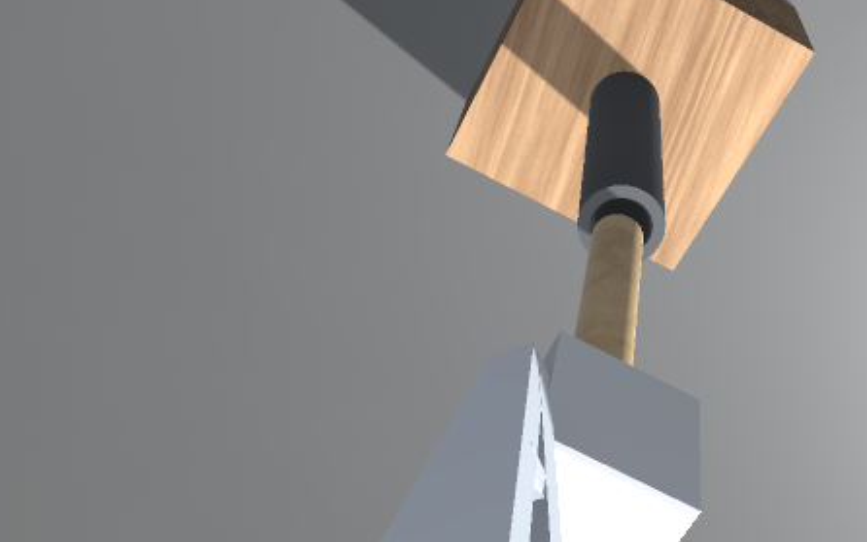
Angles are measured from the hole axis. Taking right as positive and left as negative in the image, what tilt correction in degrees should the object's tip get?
-2.2°
